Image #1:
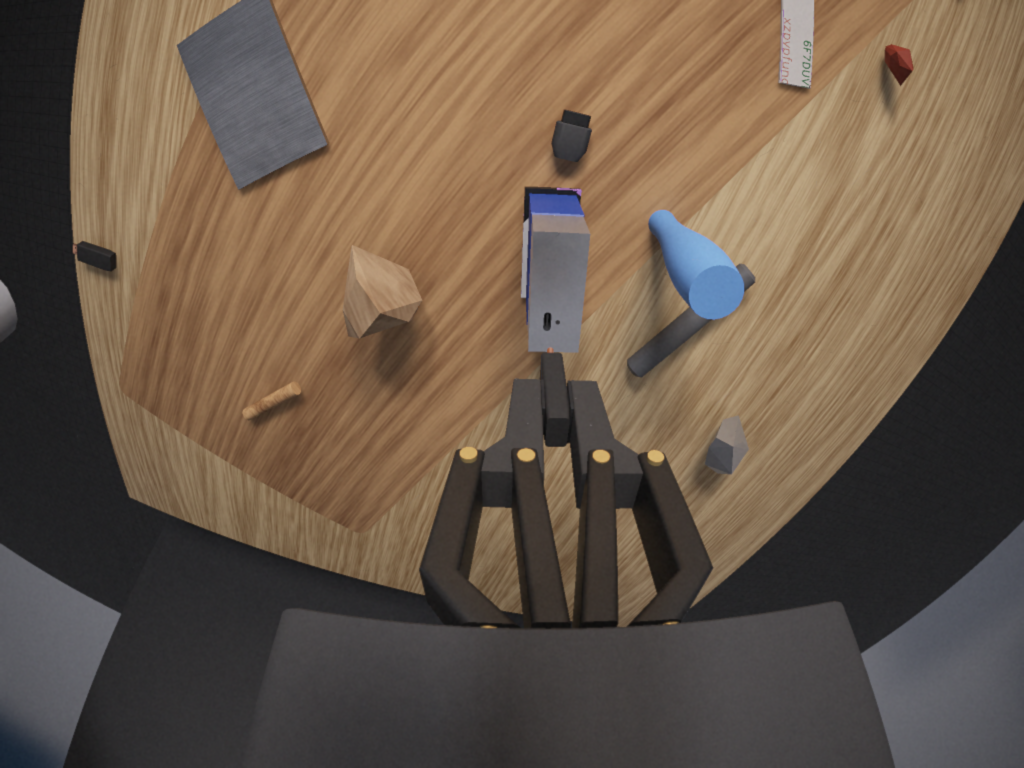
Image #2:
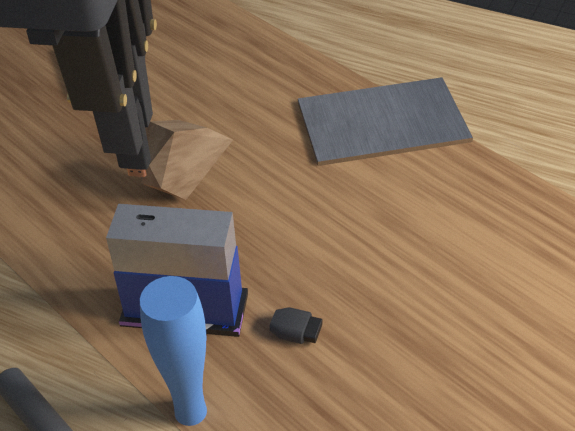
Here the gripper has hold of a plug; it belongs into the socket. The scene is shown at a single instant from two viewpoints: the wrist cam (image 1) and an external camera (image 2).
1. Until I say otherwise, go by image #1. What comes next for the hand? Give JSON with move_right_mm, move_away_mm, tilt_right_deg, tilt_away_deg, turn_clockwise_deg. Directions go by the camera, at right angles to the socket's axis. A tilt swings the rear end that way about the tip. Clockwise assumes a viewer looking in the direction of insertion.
{"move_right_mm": 0.3, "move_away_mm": 0.2, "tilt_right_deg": 0, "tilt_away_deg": 0, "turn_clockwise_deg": 0}
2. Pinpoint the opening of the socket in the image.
(547, 321)
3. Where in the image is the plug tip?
(549, 356)
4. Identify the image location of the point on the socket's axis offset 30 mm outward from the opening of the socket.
(550, 361)
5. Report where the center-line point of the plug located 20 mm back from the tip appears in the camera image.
(552, 388)
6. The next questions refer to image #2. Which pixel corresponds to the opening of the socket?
(145, 217)
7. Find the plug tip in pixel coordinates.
(137, 175)
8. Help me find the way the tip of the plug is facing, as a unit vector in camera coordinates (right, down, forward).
[0.03, 0.69, 0.72]
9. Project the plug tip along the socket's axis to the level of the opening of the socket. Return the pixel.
(145, 216)
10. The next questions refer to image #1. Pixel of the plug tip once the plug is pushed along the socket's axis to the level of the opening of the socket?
(546, 321)
